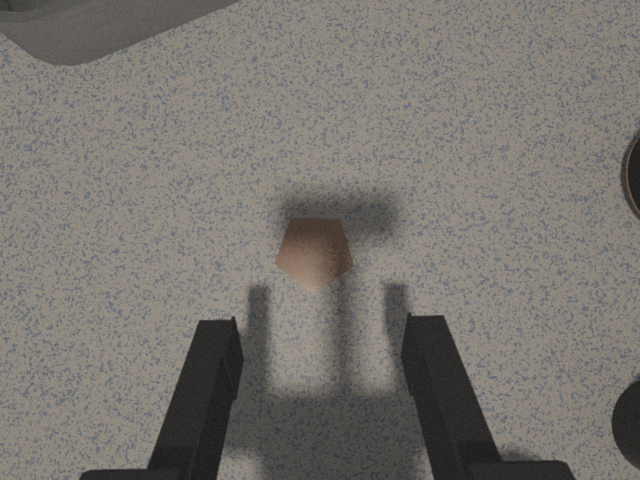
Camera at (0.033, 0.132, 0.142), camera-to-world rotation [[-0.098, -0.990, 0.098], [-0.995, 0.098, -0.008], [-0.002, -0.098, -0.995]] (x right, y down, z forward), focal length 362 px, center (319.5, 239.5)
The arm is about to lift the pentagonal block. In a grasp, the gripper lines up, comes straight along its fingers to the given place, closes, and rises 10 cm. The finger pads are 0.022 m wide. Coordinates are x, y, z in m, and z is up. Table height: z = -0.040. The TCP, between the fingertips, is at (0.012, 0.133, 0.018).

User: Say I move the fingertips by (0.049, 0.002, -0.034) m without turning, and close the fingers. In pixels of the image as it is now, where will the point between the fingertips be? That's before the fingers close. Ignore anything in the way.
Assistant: (306, 211)

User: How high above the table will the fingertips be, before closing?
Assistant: 0.024 m

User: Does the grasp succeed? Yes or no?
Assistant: Yes

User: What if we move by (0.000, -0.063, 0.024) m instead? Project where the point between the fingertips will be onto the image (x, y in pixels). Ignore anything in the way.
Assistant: (552, 328)
